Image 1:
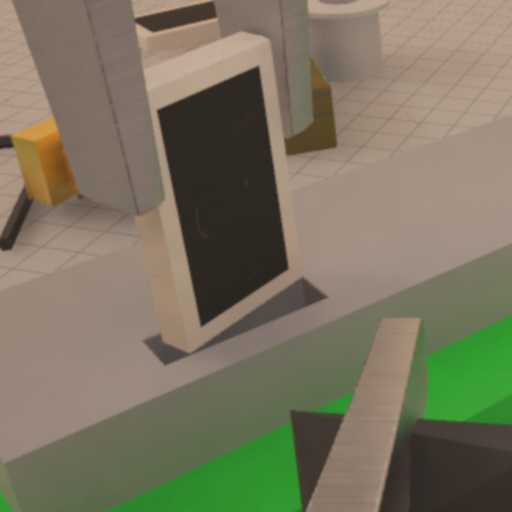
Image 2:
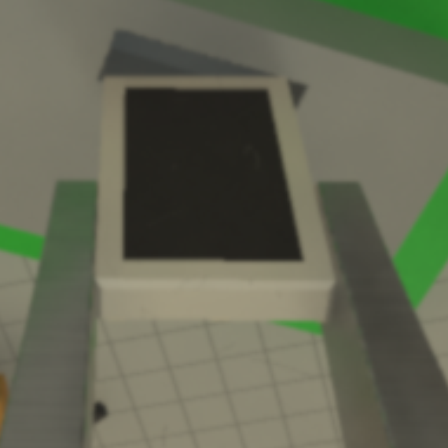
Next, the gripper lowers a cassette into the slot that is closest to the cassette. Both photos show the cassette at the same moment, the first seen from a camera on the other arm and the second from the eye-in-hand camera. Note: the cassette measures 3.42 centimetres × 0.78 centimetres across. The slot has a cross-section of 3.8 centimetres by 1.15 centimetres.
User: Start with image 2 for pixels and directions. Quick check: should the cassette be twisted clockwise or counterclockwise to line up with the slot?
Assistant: clockwise
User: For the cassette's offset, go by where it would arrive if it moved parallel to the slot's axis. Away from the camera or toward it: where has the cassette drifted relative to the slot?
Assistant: Away from it
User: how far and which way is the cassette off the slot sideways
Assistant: 2 mm left
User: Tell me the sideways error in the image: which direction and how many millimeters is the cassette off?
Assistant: Left, 2 mm
